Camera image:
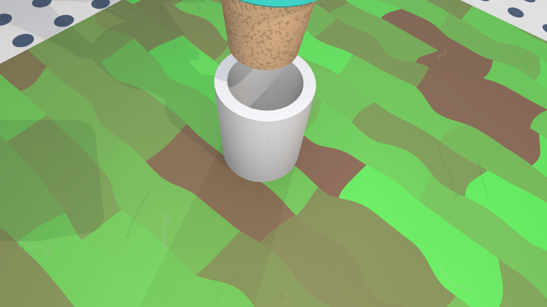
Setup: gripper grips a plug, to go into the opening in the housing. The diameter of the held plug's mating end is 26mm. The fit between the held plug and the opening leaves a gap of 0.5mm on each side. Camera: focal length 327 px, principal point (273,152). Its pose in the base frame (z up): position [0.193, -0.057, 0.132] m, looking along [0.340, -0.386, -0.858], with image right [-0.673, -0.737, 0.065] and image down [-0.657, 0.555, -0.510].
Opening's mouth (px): (265,80)
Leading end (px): (264,44)
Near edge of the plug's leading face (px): (262,70)
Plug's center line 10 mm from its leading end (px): (266,16)
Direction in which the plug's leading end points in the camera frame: [-0.09, 0.50, 0.86]
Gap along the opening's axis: 15.3 mm
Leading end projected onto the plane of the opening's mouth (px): (262,78)
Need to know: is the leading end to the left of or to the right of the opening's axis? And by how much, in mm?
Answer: 1.2 mm left
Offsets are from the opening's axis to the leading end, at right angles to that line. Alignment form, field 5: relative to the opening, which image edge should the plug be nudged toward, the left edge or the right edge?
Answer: Right edge
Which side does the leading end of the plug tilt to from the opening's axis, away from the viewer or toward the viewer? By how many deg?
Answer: 0.3° away
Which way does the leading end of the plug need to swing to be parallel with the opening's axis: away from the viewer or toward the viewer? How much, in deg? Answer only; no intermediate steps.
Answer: 0.3° toward
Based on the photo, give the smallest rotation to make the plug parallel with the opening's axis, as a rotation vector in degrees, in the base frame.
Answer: [-1, 1, 0]
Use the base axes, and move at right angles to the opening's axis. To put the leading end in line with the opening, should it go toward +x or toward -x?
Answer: -x
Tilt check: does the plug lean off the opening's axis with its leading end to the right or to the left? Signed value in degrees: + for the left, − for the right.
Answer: 1.2
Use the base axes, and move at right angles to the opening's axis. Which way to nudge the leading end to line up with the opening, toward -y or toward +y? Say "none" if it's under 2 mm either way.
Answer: none
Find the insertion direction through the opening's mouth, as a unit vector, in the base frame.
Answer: [0.00, 0.00, -1.00]
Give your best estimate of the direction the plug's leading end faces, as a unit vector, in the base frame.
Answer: [0.02, 0.01, -1.00]
